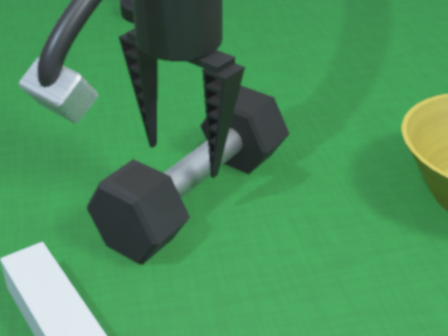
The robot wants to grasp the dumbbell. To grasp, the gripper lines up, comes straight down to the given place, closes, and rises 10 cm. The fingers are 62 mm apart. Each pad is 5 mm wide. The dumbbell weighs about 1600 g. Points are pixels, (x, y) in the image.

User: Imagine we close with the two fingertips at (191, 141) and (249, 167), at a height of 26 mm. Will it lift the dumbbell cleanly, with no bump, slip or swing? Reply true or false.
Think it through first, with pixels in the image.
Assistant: Way in: clear.
The fingers overlap it by 17 mm from their tips.
Width at the pads: 23 mm
Once gripped, the pads press on it head-on.
Weight: about 1600 g
Center of mass: (195, 167), 33 mm horizontally from the middle of where it's gripped
That's more twist than the pads can resist.
Answer: false
